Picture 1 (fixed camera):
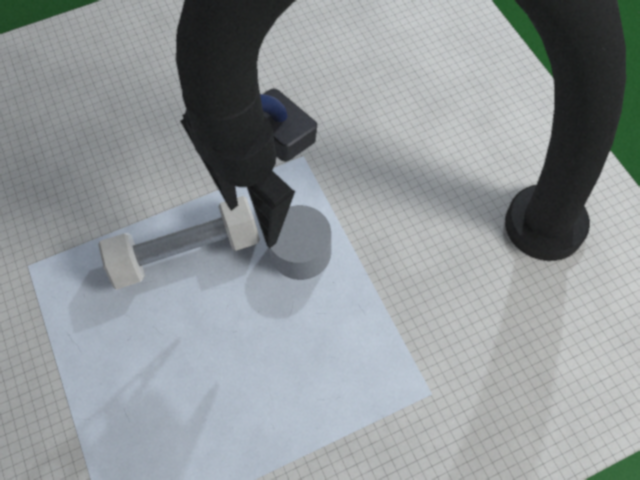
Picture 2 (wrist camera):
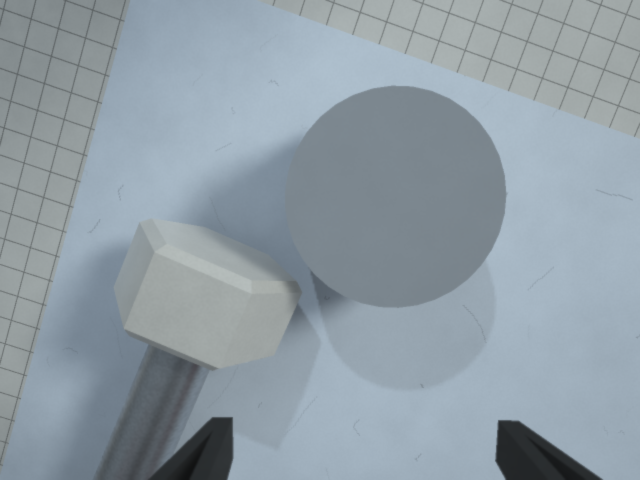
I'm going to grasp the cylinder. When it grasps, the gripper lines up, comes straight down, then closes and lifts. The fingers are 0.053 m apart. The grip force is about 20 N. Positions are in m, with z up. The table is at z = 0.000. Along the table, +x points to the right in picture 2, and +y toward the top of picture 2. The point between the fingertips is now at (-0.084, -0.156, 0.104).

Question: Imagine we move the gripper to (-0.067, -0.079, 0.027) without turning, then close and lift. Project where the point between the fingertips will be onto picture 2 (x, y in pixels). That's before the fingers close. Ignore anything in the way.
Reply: (396, 105)

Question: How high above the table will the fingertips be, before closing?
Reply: 0.027 m

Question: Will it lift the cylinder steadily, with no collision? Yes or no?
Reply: No
